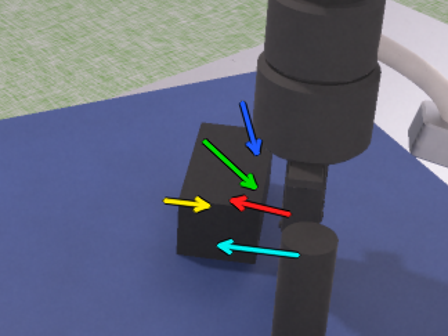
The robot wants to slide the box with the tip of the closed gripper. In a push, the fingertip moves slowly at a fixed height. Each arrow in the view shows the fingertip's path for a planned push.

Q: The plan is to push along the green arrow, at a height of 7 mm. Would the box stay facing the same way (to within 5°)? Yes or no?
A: No
